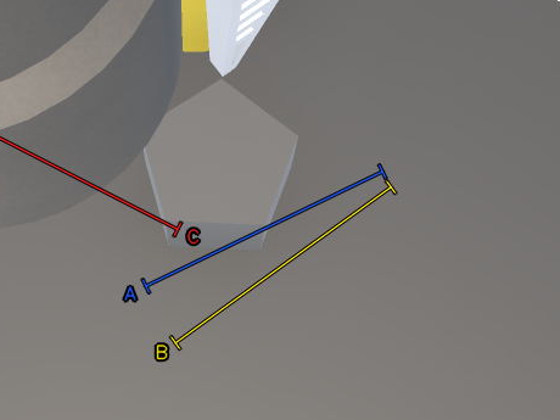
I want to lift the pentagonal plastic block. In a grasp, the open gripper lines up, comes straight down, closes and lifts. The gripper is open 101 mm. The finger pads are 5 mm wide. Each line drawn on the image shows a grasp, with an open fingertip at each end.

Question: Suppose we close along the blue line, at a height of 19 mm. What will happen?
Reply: It slips out as the fingers close.
